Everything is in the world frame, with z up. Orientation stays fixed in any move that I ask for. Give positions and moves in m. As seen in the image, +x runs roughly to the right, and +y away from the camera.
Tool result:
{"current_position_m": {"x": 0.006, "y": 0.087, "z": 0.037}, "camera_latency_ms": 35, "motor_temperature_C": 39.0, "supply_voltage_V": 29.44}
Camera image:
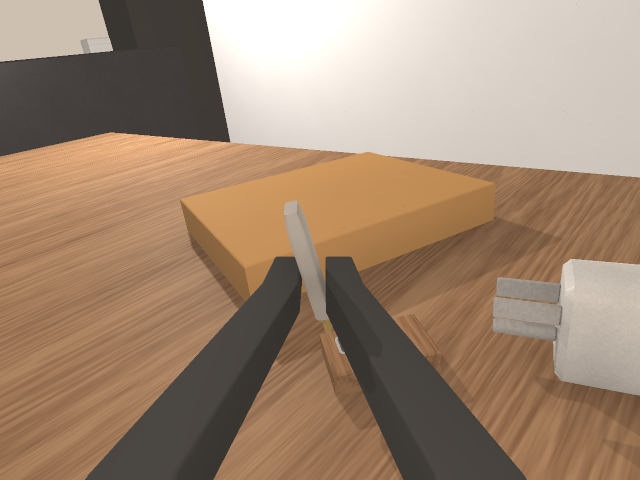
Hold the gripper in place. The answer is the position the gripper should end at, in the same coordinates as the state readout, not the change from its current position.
{"x": 0.006, "y": 0.087, "z": 0.037}
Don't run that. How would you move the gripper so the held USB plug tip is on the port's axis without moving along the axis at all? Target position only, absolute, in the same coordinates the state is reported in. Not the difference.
{"x": 0.010, "y": 0.088, "z": 0.037}
